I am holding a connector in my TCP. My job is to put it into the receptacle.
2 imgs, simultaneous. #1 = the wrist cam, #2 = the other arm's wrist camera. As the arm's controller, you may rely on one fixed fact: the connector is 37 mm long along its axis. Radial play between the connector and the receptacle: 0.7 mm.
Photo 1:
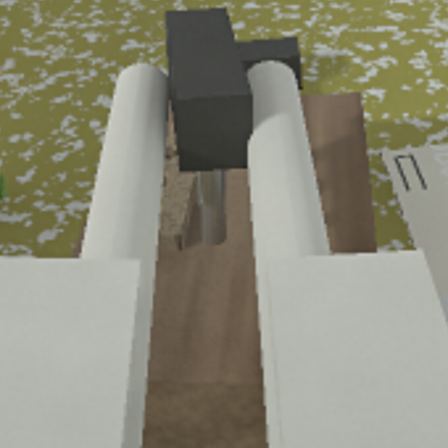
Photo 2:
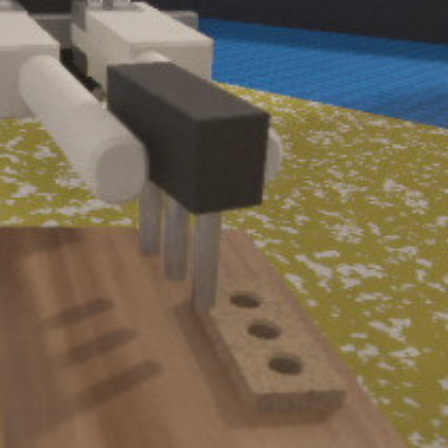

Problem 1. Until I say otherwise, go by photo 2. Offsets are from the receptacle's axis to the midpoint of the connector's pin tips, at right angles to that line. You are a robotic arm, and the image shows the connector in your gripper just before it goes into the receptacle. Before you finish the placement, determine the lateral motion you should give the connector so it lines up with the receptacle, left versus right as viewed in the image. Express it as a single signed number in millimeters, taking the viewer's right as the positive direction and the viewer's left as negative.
+18.5 mm
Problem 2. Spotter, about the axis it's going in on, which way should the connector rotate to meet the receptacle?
Clockwise
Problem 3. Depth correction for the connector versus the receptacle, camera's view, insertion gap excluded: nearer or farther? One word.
nearer
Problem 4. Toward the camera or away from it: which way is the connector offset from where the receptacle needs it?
Away
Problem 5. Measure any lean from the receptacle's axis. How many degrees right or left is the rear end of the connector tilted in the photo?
4.4° left.
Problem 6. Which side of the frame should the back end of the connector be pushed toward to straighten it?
Right
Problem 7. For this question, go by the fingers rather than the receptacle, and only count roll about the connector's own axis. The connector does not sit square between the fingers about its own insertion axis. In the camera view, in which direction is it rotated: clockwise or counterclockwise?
Counterclockwise
